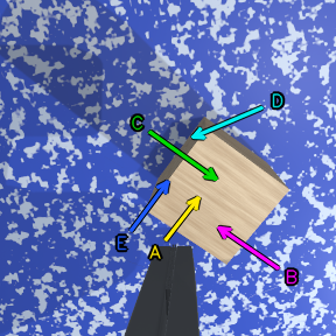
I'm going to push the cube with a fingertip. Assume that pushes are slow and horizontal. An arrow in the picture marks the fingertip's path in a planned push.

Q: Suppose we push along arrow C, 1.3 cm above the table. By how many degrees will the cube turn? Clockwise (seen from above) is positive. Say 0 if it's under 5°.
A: 0
